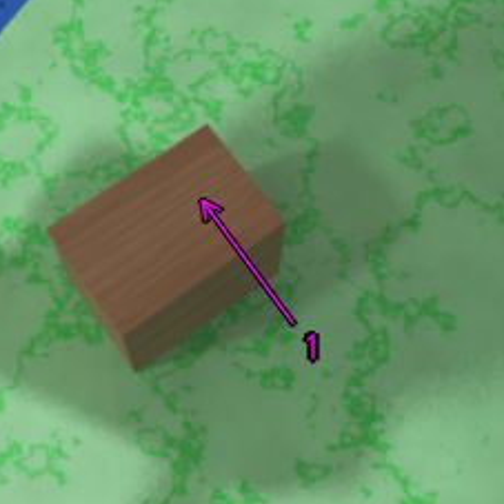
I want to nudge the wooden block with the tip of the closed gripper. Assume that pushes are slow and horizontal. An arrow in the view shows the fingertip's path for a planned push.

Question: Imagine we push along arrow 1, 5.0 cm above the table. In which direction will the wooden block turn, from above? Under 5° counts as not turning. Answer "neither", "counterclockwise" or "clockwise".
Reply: counterclockwise
